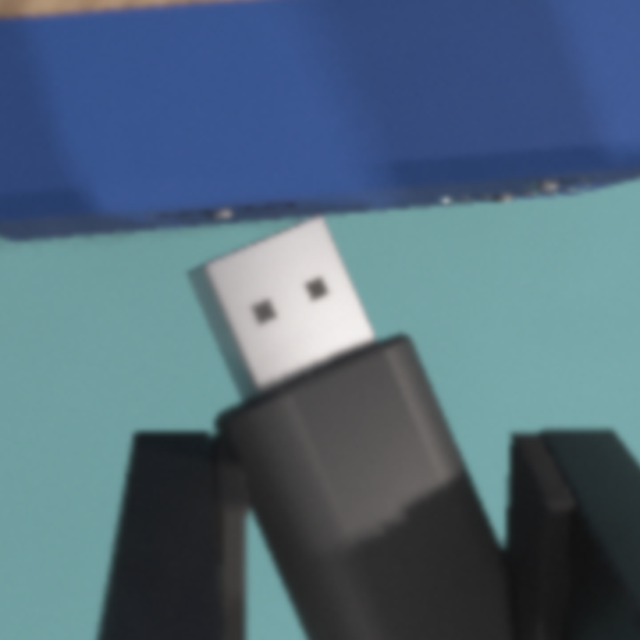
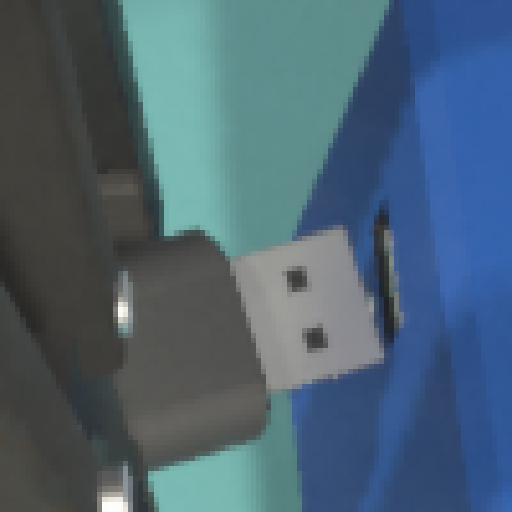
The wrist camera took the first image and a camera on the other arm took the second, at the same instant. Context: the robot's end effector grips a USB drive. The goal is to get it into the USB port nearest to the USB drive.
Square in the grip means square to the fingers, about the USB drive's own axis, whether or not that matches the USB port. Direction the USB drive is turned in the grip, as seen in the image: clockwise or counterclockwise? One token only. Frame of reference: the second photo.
clockwise

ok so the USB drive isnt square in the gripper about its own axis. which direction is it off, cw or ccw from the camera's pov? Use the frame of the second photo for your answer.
cw

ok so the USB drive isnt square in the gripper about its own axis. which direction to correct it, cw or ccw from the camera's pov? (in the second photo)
ccw

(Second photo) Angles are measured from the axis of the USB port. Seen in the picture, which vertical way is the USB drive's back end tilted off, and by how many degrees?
Down, 15°

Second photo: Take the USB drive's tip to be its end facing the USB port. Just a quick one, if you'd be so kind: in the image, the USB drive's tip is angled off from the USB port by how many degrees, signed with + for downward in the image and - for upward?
-15°

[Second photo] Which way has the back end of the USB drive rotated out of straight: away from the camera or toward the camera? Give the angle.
Toward the camera, 11°

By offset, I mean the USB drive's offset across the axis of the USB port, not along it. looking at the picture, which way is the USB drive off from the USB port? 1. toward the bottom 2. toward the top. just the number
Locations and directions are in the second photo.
1

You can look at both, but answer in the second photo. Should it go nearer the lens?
No

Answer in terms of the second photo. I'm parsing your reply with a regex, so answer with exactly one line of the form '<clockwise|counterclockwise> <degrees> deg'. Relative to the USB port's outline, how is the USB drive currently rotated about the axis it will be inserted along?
clockwise 21 deg
